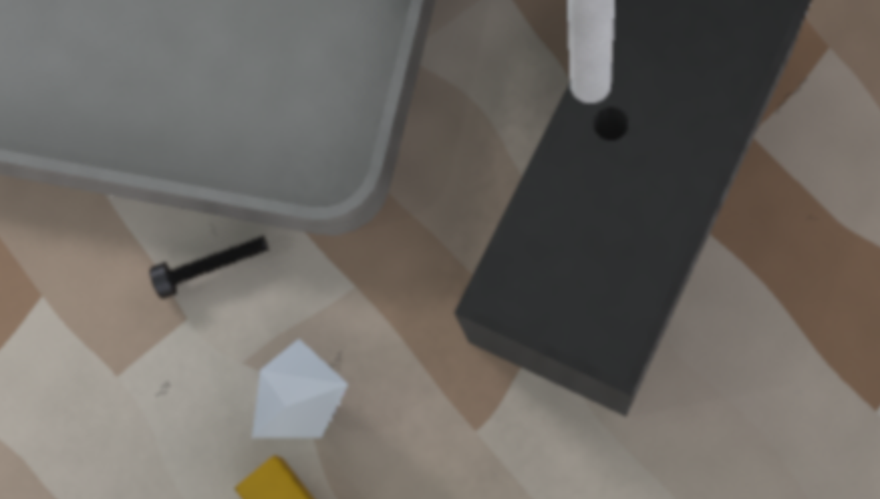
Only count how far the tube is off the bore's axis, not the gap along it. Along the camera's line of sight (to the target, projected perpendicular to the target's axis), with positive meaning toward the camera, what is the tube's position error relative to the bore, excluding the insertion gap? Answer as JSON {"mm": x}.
{"mm": 6.2}
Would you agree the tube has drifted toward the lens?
Yes
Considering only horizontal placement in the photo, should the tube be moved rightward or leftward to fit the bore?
It should be moved rightward.
